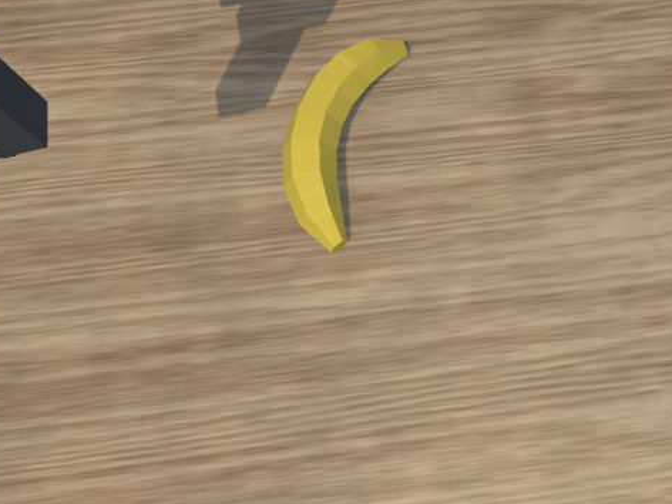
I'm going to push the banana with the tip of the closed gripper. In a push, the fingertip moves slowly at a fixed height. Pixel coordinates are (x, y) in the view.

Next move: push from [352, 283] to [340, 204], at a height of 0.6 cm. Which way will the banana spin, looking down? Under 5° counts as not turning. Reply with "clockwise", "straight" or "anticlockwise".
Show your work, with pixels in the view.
In the view, it goes mostly up.
The center of mass is at [329, 124]. Projected to the push's height, it's at [331, 129].
The push's line passes through the center of mass.
Pushing up, through the center of mass, slides it with almost no turn.
Answer: straight
